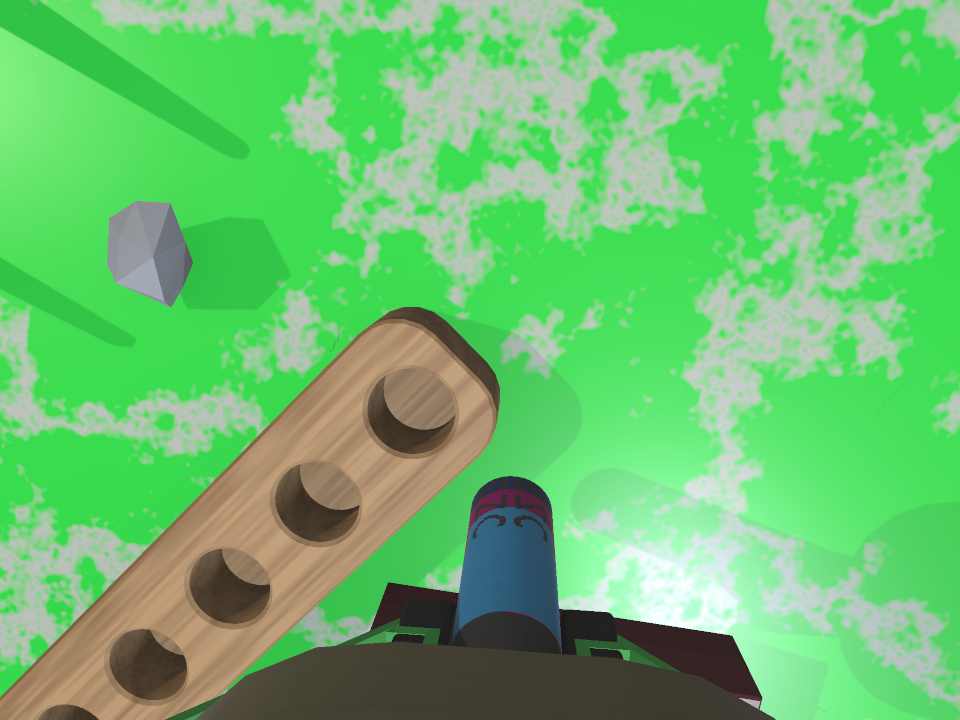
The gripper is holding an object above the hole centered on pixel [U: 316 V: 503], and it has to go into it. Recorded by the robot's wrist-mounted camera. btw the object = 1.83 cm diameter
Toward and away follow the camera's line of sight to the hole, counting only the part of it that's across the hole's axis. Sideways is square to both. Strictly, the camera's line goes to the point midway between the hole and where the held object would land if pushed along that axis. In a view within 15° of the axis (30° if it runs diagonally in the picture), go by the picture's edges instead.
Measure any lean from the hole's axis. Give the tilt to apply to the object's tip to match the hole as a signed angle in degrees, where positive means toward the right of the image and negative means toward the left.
+2°
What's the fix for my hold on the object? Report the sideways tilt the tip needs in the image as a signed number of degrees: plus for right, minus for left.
2°
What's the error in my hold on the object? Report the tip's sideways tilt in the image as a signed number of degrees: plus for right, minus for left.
-2°
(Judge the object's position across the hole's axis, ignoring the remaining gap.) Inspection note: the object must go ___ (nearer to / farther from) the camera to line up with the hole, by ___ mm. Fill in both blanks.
Farther from, 16.7 mm
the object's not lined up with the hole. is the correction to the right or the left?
to the left
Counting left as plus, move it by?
42.4 mm
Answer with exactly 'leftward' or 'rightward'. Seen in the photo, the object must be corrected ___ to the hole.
leftward
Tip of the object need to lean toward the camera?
No
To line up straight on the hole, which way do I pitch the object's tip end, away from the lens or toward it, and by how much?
Away from the lens, 6°
